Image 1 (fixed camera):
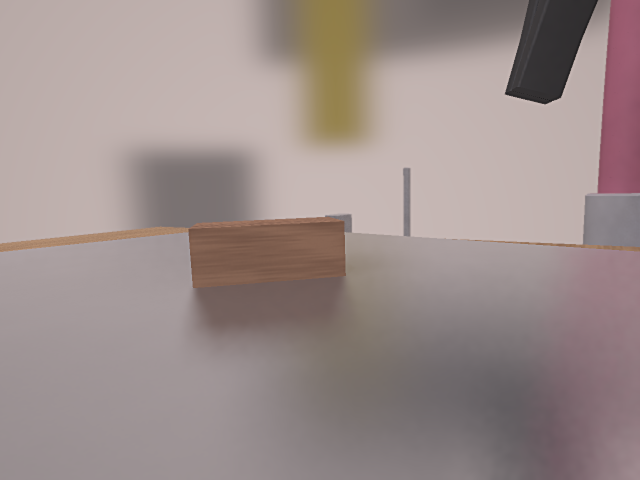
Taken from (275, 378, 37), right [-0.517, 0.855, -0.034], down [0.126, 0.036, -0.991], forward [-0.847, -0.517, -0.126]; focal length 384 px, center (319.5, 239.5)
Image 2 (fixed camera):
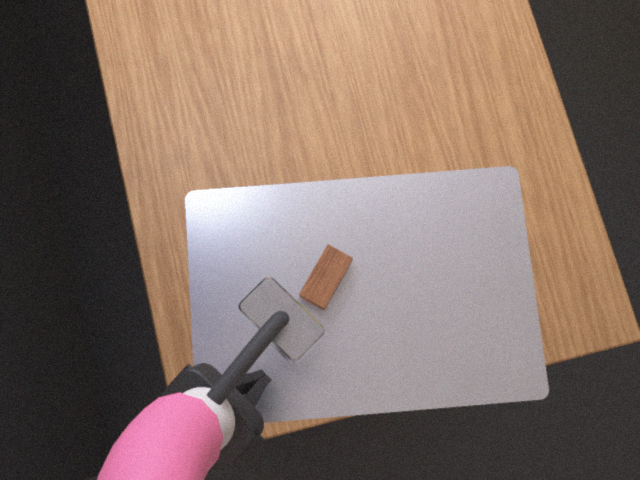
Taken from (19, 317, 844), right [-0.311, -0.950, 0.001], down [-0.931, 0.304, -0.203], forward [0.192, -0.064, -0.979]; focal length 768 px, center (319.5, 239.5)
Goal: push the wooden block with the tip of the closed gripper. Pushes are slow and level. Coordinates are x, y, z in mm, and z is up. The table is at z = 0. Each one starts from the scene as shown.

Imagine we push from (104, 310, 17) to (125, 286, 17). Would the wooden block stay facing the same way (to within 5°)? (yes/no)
yes

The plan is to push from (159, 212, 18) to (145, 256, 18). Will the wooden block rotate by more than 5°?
No.

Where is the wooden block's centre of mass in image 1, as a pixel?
(268, 248)

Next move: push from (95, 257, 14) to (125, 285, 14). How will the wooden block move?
It slides, and turns clockwise by about 30° (seen from above).

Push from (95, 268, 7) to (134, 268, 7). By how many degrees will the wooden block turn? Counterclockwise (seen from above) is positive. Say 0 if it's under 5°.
-16

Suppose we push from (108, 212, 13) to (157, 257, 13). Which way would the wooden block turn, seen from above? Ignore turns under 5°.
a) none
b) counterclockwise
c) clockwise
b

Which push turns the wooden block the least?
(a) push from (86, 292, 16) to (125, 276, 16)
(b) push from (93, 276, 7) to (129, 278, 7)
(a)

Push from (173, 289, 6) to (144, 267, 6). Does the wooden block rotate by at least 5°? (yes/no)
yes

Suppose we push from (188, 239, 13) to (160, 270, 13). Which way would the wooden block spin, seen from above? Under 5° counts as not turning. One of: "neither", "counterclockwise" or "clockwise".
counterclockwise

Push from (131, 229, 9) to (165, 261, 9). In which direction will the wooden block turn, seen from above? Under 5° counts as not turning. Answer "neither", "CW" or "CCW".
CCW

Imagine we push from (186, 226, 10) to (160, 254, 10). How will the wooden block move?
It slides along with almost no turn.

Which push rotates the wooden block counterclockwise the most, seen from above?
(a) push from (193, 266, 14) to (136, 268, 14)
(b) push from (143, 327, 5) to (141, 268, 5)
(b)
